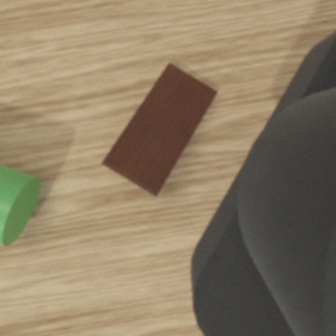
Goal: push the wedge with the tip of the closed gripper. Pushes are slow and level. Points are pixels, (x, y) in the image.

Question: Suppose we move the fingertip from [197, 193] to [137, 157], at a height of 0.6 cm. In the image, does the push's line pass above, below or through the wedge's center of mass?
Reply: Below it

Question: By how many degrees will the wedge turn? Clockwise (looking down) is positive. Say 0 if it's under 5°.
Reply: 22
